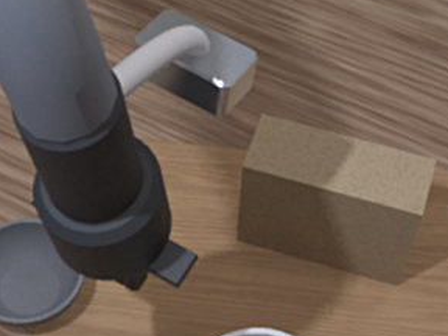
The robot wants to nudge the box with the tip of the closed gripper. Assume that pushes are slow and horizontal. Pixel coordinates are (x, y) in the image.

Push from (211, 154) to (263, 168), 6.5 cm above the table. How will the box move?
It slides along with almost no turn.
